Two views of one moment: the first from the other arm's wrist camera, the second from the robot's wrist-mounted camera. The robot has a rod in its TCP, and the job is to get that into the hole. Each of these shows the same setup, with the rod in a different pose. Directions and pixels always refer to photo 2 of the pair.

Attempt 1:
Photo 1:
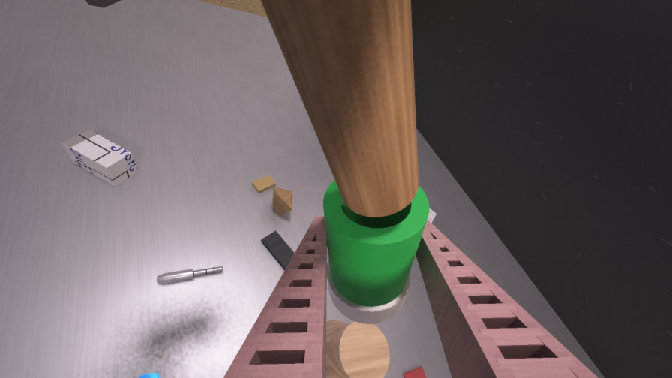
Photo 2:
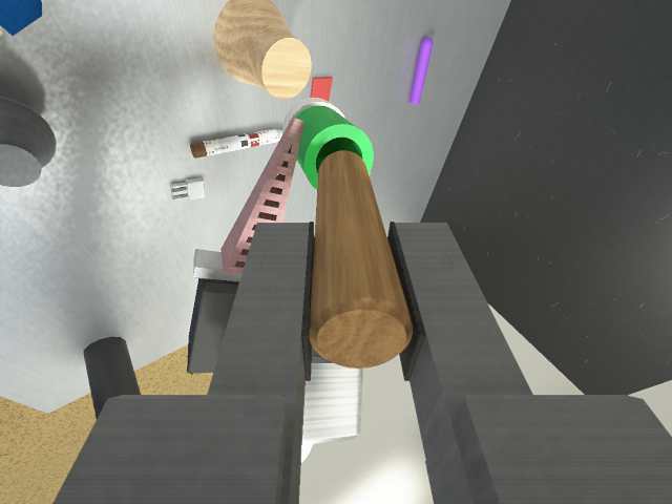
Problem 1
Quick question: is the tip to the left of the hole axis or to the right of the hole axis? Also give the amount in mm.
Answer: Left, 0.6 mm
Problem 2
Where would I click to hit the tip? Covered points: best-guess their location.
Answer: (342, 174)
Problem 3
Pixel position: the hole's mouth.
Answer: (339, 162)

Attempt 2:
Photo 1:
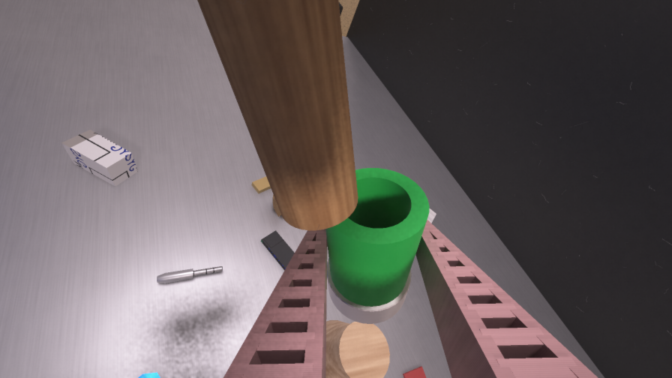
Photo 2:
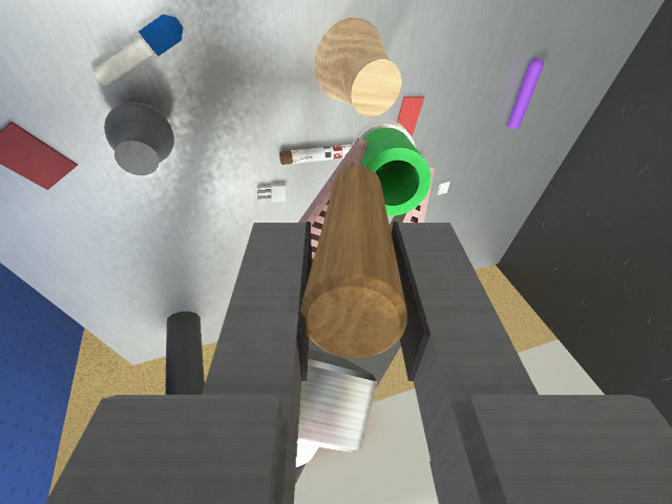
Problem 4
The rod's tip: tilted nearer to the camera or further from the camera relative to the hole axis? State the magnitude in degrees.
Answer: Further, 6°
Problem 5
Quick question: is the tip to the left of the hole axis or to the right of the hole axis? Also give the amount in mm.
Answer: Left, 15.1 mm
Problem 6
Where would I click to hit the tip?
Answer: (357, 188)
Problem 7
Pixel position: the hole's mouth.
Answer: (395, 183)
